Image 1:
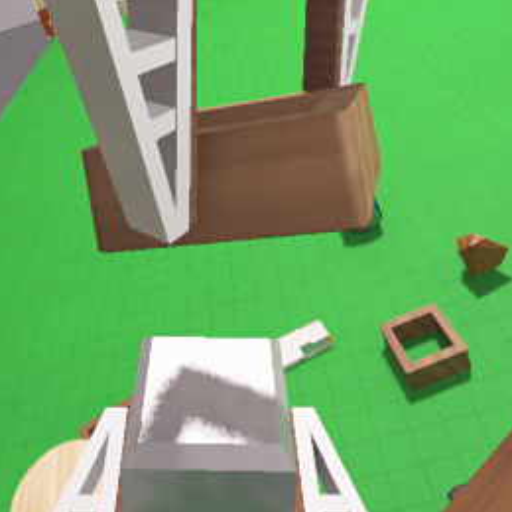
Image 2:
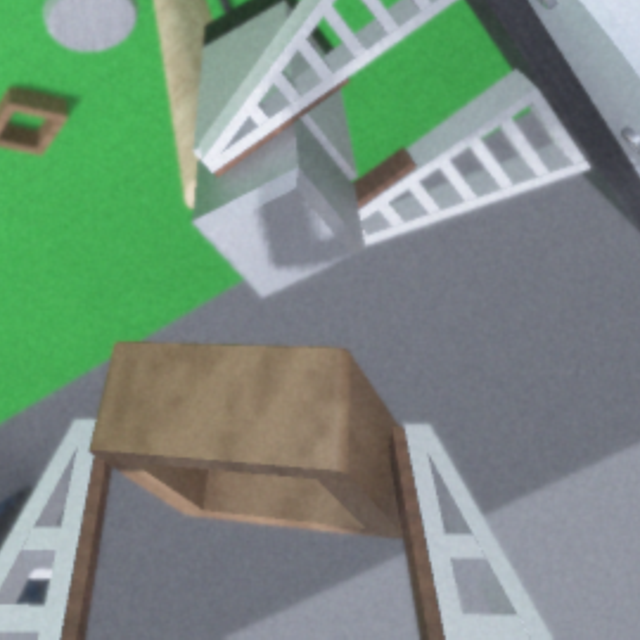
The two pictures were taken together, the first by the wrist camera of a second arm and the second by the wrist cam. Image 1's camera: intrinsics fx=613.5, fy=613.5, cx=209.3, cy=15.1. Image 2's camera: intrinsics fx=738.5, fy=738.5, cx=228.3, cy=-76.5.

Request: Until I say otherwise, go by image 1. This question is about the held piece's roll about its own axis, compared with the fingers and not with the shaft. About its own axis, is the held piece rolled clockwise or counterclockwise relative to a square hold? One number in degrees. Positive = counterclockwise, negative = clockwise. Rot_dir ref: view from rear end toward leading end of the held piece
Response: +19
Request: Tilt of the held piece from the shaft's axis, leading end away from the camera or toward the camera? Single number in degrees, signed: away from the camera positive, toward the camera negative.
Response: -17
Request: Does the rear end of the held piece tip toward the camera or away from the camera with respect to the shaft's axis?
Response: away
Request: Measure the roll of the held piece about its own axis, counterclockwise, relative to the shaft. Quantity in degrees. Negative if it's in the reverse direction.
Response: -16
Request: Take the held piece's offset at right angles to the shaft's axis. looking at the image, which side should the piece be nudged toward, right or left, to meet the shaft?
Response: left
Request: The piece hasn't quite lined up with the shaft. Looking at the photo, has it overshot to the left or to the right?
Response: It has overshot to the right.
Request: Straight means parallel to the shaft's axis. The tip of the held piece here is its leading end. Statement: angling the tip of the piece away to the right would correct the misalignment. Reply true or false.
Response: false
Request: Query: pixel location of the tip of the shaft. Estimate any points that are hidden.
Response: (210, 385)
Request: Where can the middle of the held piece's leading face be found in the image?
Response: (256, 202)
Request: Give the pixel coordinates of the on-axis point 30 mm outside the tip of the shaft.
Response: (210, 197)
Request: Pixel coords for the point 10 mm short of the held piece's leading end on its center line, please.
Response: (241, 127)
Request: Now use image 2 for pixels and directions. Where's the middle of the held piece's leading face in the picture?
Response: (263, 387)
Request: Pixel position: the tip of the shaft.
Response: (279, 244)
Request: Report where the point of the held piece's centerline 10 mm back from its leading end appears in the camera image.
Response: (254, 476)
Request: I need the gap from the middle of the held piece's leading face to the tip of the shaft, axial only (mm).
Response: 29 mm
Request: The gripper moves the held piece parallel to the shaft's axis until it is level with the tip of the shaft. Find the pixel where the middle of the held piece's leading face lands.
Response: (260, 222)
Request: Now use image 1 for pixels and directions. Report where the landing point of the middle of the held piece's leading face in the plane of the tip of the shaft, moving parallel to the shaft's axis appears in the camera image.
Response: (252, 385)
